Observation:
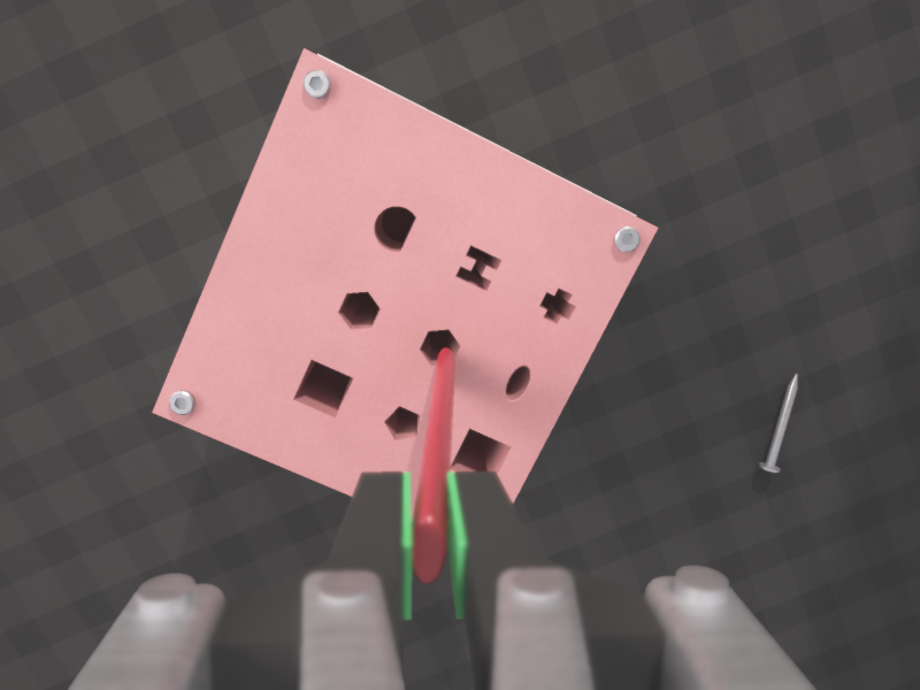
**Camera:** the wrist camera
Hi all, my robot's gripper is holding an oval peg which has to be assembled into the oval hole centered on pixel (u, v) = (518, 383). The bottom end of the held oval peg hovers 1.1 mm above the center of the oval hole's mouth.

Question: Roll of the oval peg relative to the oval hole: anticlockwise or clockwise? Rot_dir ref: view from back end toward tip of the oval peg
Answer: anticlockwise
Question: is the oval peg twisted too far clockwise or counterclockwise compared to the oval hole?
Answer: counterclockwise
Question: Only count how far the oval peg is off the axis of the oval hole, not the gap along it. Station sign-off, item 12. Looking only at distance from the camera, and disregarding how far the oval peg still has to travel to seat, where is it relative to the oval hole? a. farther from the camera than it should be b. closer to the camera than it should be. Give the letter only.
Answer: b
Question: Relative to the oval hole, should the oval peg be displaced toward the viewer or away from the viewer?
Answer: Away from the viewer
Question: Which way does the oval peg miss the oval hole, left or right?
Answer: left
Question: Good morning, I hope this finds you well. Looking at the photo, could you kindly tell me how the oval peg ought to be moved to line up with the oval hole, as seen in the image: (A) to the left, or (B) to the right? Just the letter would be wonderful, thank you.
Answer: B
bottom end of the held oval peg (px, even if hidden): (445, 365)
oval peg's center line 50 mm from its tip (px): (438, 442)
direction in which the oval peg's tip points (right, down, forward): [0.01, -0.23, 0.97]
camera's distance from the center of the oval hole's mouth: 17.2 cm
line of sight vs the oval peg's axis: 15°
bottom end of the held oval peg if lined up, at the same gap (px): (518, 384)
